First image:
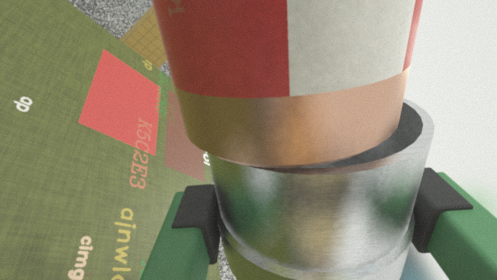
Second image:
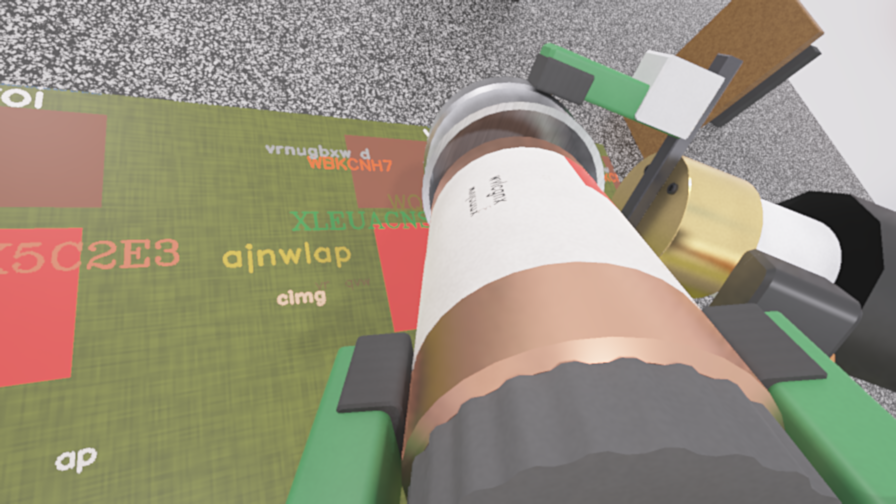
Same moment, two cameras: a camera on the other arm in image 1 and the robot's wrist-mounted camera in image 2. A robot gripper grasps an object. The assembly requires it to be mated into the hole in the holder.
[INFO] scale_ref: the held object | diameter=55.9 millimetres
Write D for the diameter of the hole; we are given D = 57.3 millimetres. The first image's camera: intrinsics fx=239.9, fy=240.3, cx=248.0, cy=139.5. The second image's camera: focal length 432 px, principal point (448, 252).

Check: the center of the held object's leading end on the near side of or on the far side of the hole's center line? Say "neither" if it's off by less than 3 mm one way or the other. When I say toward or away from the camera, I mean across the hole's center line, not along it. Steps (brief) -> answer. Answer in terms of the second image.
The second image: leading end at (511, 215), hole at (512, 195)
The first image: leading end at (284, 116), hole at (306, 112)
Let g be the gap along the axis, d the offset away from the second image's camera, and s the offset to the right in the second image
s ≈ -2.1 mm
In the second image it looks 6.4 mm out along the axis: 0.39 g + 0.92 d + 0.02 s = 6.4
In the first image it looks -0.9 mm out along the axis: 0.93 g - 0.29 d - 0.24 s = -0.9
Solving: g = 0.6 mm, d = 6.7 mm
Answer: far side

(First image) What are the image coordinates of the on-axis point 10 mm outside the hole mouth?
(306, 79)

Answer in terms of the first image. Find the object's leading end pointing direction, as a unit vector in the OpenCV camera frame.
[0.11, 0.88, 0.46]

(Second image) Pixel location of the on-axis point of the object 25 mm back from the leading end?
(521, 250)

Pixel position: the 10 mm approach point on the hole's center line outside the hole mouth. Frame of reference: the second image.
(516, 207)

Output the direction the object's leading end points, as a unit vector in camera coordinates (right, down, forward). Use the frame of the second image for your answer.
[0.01, -0.48, 0.87]

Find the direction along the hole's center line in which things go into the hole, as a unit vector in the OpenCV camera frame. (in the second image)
[0.01, -0.48, 0.87]

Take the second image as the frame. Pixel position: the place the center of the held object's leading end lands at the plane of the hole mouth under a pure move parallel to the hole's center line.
(511, 214)

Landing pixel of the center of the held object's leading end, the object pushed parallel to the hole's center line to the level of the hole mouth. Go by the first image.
(284, 118)
